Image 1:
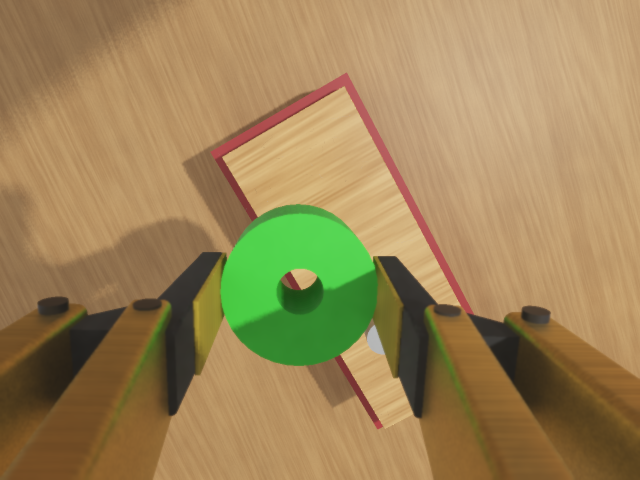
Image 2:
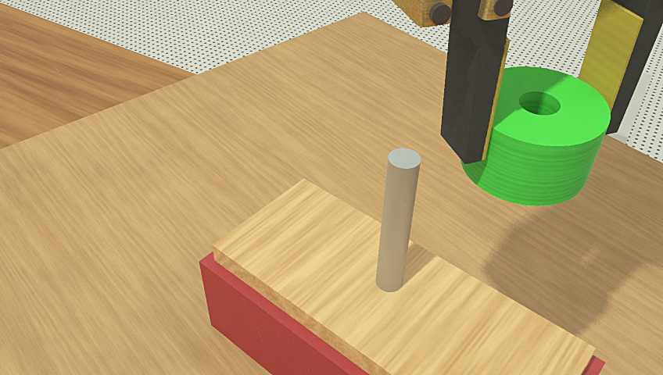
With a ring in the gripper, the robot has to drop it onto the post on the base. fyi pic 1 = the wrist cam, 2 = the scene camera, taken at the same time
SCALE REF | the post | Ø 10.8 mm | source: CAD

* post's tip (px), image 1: (384, 338)
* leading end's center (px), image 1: (298, 270)
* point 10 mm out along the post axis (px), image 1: (389, 351)
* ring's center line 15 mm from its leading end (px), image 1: (299, 284)
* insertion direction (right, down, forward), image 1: [-0.03, -0.20, 0.98]
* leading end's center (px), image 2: (522, 162)
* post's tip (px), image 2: (404, 158)
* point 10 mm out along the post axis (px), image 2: (407, 133)
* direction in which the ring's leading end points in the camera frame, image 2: [0.00, 0.72, 0.69]
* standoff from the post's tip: 10.0 mm
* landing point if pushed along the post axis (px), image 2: (515, 187)
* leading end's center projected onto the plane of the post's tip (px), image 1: (298, 261)
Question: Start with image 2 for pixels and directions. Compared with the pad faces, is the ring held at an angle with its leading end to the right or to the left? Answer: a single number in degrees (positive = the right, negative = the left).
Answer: 2
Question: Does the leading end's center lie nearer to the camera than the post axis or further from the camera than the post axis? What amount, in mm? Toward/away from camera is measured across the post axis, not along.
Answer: nearer, 4.2 mm
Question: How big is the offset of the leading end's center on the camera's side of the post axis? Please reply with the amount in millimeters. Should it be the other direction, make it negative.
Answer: 4.2
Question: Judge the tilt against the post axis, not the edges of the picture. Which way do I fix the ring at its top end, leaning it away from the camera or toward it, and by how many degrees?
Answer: Away from the camera, 2°
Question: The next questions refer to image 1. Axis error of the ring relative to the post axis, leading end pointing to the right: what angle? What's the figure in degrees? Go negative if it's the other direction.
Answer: -2
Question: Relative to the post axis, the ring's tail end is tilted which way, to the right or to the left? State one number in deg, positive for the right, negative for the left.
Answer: 2
